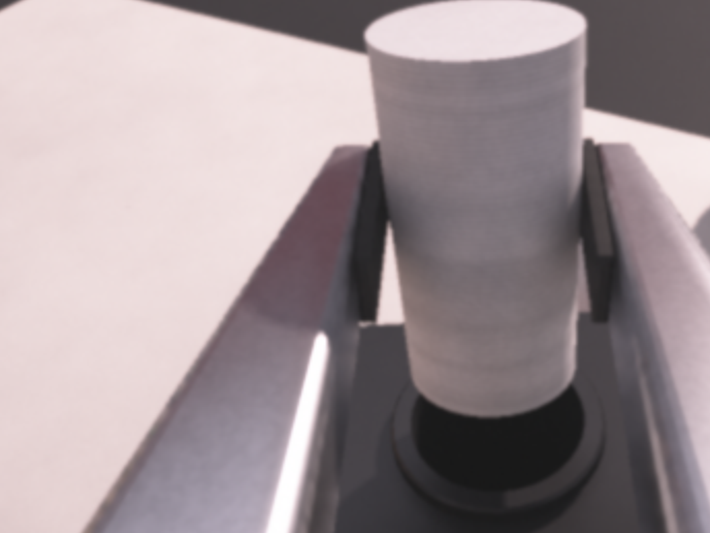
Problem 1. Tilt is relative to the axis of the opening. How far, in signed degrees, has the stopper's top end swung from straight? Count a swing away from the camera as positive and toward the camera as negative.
+11°
